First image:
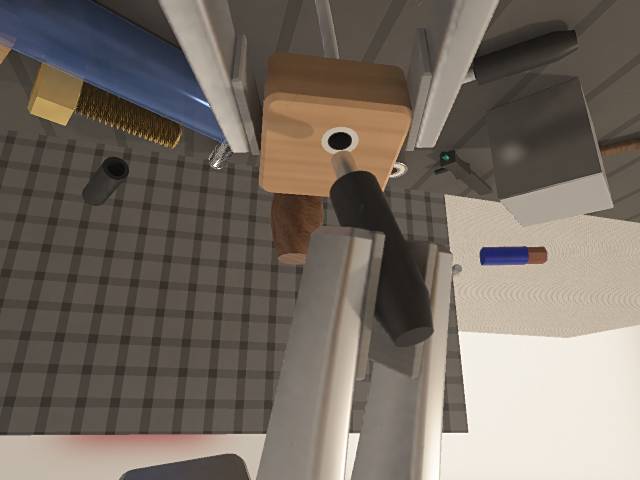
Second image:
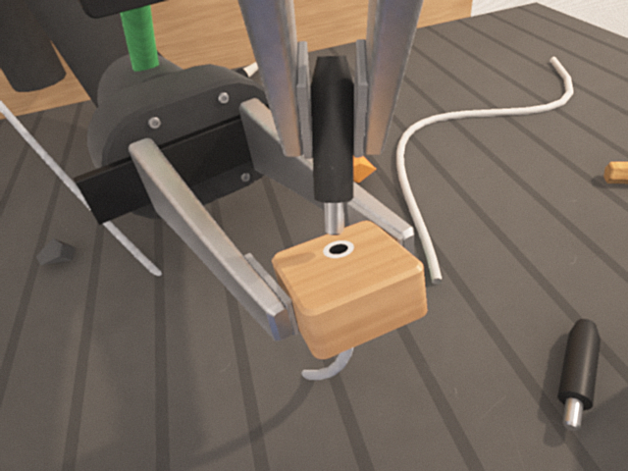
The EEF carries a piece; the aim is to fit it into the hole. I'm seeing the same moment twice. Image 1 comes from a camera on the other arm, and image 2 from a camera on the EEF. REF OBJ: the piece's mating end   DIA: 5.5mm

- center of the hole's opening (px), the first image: [339, 141]
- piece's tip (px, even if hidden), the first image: [340, 157]
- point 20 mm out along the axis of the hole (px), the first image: [344, 204]
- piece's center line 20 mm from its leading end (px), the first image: [365, 219]
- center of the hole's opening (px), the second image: [338, 249]
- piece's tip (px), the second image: [334, 233]
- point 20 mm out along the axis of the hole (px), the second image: [326, 189]
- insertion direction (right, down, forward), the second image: [0.20, 0.85, 0.49]
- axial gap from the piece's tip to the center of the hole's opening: 5.7 mm
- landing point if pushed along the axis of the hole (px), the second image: [337, 249]
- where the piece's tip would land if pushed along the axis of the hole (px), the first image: [339, 140]
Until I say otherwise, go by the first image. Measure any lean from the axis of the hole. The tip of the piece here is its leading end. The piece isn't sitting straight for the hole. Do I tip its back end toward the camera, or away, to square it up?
Away
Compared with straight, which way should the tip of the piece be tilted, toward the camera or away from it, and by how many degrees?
Toward the camera, 2°
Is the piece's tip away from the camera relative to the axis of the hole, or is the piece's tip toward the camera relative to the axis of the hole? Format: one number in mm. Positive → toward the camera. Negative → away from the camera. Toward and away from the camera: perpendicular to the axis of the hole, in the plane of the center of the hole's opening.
0.2
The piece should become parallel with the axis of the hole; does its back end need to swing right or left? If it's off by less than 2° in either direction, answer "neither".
left
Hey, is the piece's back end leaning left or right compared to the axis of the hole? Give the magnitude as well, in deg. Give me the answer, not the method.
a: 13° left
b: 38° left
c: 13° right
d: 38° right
c
